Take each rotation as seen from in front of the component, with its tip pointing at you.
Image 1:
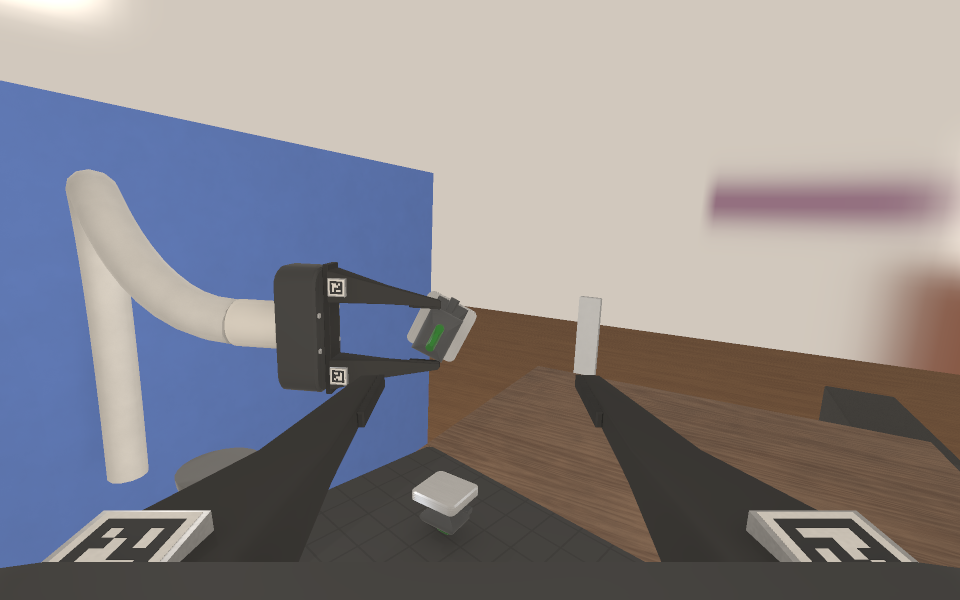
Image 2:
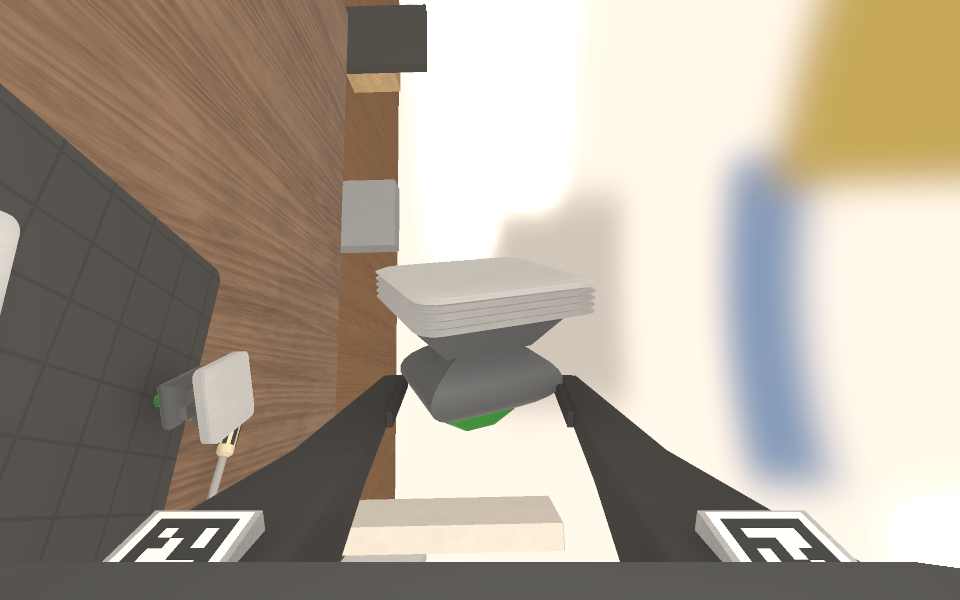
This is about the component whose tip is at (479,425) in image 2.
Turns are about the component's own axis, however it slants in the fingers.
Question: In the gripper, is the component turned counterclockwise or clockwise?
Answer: Clockwise
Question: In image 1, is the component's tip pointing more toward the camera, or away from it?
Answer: Toward
